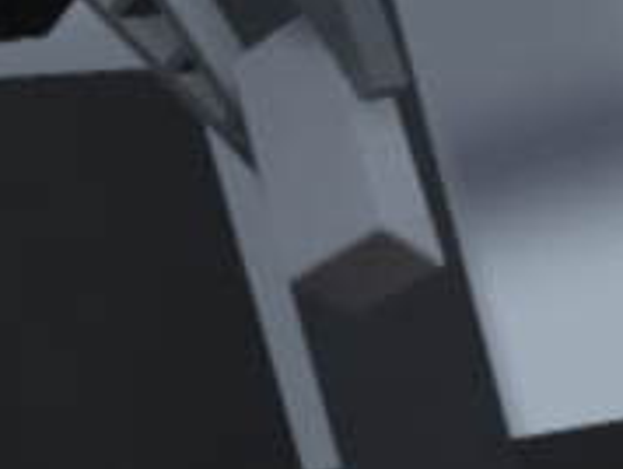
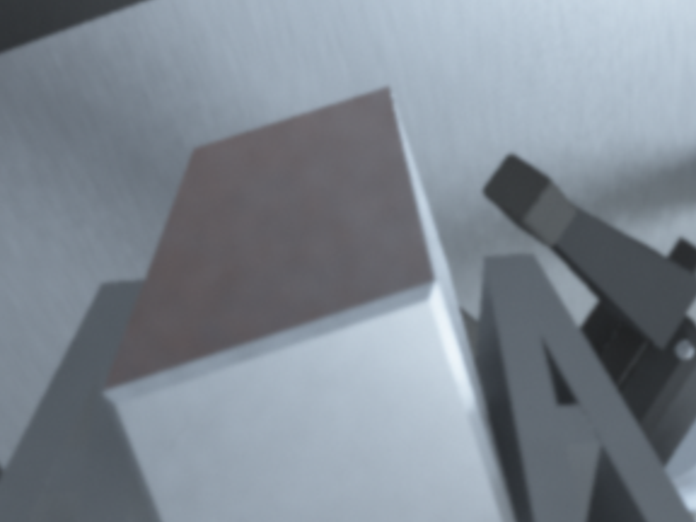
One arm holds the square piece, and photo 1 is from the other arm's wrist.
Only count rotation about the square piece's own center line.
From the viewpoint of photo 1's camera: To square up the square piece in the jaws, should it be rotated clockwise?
No
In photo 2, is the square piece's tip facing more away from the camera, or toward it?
Away
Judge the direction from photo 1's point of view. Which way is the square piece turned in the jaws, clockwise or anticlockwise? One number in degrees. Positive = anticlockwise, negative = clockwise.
-16
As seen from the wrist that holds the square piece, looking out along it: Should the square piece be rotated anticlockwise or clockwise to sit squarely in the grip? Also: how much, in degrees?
Clockwise, 16°
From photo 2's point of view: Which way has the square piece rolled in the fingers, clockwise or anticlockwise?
Anticlockwise
